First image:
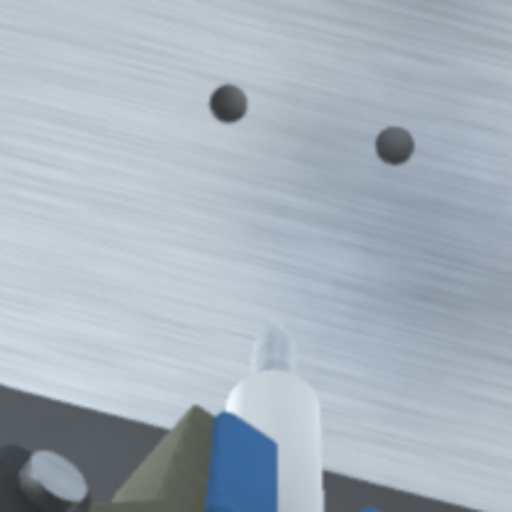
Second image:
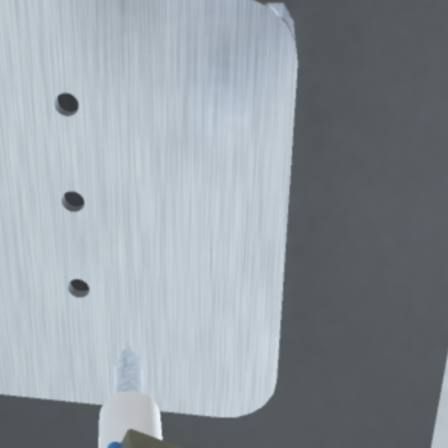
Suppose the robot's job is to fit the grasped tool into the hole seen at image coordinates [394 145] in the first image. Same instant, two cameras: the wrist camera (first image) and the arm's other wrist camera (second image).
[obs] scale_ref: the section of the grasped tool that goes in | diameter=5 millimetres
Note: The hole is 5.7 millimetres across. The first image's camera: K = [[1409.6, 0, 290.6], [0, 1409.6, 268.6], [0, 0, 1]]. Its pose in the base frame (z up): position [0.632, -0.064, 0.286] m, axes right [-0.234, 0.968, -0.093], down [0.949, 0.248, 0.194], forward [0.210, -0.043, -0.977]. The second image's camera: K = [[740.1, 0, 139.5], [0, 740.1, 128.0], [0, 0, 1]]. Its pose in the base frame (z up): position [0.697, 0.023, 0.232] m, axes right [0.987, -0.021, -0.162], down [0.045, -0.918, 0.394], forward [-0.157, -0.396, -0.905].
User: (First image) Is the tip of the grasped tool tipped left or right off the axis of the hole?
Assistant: left
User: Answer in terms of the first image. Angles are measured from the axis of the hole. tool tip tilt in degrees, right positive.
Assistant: -5
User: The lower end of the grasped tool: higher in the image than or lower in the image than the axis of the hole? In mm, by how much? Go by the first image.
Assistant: 17.4 mm lower
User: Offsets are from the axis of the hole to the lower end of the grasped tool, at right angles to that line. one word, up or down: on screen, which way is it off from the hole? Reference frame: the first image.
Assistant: down
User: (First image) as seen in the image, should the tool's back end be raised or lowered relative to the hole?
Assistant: it should be raised.
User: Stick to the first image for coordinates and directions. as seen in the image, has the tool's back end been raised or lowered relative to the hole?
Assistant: it's been lowered.
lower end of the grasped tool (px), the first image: (275, 320)
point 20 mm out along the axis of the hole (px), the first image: (391, 162)
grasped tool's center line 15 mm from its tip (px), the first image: (274, 379)
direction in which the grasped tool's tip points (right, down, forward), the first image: [0.00, -0.40, 0.91]
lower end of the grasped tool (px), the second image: (127, 344)
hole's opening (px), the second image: (72, 201)
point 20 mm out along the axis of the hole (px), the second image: (50, 246)
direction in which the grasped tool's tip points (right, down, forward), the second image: [-0.03, -0.26, 0.96]
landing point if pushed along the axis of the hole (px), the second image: (155, 239)
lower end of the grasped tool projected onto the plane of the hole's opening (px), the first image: (302, 261)
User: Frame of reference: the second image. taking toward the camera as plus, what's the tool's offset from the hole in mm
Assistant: -1.6 mm
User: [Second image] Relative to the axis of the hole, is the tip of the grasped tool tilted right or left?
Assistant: left
